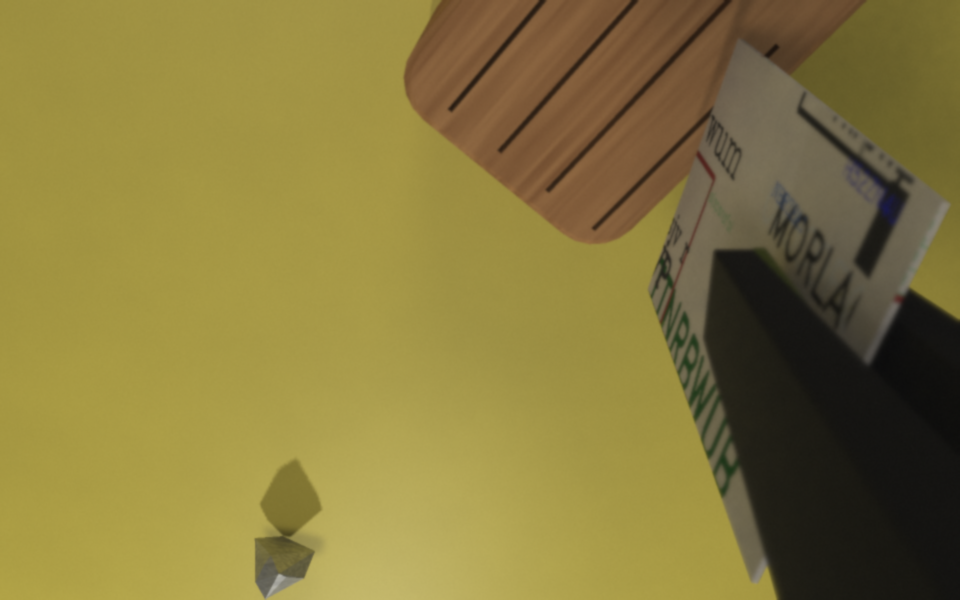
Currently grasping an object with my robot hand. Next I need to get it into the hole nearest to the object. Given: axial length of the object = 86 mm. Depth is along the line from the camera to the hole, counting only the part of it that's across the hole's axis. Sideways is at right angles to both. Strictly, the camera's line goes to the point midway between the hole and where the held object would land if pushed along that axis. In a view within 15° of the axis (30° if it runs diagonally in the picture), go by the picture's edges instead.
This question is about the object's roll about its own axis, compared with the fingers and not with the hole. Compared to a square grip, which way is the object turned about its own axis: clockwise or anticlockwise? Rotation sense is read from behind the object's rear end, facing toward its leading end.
clockwise

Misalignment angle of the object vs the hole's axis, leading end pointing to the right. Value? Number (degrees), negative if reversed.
-3.4

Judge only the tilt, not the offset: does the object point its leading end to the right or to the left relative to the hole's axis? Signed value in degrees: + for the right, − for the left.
-3.4

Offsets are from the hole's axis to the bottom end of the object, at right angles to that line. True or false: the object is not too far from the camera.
False

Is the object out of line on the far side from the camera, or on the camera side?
On the far side from the camera, 1.4 mm.

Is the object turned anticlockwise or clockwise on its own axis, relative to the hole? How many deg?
anticlockwise, 26.4°

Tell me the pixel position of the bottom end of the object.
[691, 172]

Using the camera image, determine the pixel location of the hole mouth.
[680, 142]

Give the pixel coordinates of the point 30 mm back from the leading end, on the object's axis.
[727, 229]

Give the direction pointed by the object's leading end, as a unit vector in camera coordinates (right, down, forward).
[0.01, -0.46, 0.89]

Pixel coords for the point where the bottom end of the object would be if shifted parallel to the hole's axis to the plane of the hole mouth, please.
[682, 148]

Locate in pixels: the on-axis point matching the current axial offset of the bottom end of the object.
[689, 166]

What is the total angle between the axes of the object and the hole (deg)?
3.4°

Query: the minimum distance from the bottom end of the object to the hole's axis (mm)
1.4 mm
